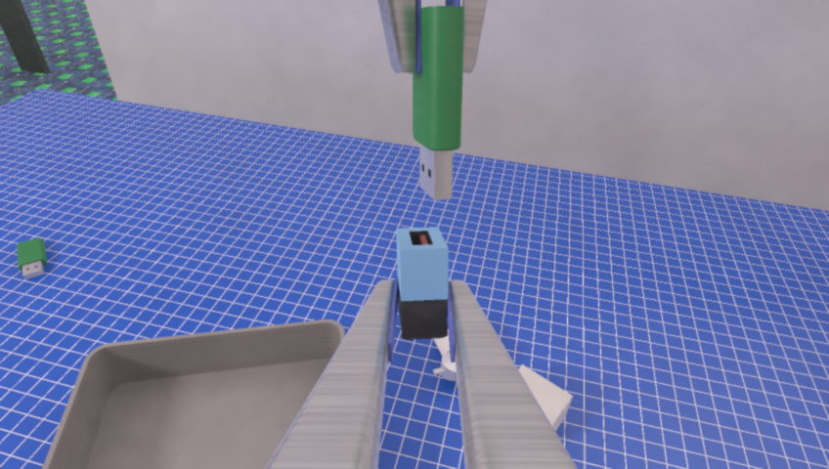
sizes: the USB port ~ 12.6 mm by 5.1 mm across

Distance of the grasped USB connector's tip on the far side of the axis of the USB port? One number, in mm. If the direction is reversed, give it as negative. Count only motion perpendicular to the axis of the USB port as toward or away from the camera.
-2.1
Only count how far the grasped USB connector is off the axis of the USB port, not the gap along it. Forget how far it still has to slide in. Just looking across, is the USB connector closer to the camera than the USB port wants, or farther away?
closer
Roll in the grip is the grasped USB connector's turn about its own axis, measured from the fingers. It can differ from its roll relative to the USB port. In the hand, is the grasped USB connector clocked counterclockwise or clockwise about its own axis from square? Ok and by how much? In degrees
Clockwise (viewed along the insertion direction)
11.1° clockwise
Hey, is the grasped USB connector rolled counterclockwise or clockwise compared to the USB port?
counterclockwise
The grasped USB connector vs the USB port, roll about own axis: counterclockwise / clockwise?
counterclockwise
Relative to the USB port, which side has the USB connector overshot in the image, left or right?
Right
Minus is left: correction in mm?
-3.7 mm
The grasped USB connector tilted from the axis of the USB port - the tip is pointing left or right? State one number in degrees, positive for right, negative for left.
-0.6
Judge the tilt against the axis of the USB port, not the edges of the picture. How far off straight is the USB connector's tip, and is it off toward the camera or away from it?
5.3°, away from the camera
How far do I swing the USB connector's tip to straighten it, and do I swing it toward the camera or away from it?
5.3°, toward the camera
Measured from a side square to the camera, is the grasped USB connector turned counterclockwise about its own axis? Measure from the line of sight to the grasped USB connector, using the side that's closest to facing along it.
yes
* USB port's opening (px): [420, 237]
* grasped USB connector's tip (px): [435, 192]
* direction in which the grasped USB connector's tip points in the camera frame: [0.00, 0.93, 0.37]
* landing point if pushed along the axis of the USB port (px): [435, 239]
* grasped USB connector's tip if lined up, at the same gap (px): [420, 191]
